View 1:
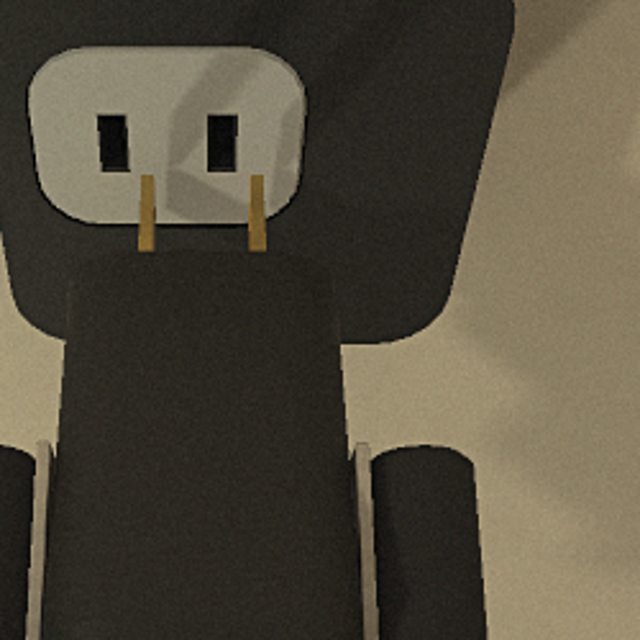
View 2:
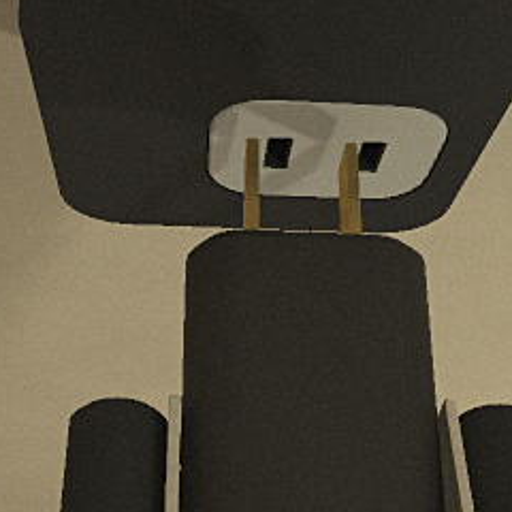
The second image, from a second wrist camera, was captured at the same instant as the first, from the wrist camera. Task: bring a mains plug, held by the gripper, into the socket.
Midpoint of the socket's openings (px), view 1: (168, 144)
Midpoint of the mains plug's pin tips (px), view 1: (202, 191)
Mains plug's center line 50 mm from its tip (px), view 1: (202, 571)
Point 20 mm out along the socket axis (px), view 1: (164, 265)
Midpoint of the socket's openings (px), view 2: (323, 155)
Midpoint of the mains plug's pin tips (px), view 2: (299, 152)
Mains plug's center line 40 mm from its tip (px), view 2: (306, 445)
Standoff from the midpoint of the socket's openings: 0.0025 m
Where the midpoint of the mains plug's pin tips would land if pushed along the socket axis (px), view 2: (299, 135)
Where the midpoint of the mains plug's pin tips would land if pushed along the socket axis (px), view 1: (202, 177)

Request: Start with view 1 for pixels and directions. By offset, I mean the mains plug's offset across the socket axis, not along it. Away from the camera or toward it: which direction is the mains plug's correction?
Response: Toward the camera.

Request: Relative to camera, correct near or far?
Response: Near

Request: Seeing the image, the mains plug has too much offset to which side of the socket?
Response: The right

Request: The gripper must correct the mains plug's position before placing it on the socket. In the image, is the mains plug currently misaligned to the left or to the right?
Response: To the right

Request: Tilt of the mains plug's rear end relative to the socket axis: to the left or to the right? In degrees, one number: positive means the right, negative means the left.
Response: 0

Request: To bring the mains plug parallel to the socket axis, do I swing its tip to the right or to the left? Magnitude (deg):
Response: 0 degrees
